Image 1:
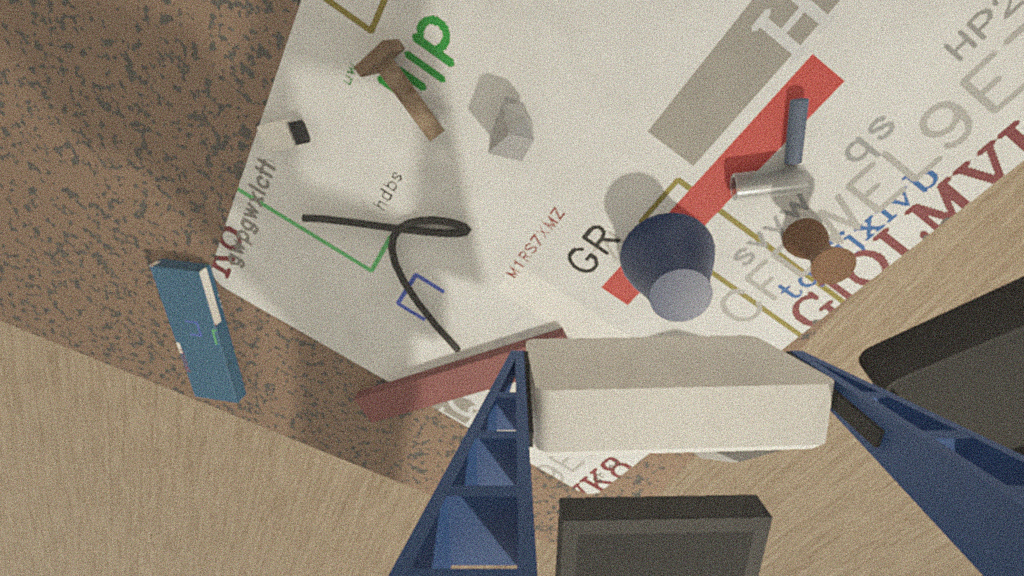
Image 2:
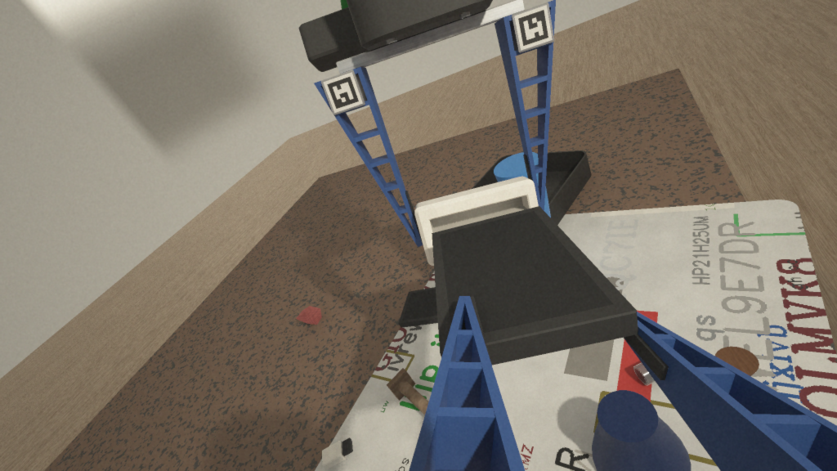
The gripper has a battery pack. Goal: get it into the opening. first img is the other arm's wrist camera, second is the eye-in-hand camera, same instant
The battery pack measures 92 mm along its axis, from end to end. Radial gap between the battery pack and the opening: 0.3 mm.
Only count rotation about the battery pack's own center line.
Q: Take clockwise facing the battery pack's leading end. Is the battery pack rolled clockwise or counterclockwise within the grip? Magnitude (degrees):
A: clockwise, 16.4°
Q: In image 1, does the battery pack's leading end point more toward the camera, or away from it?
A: toward
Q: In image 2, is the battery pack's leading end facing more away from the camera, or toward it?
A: away
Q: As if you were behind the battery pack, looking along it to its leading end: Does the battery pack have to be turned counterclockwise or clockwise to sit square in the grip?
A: clockwise
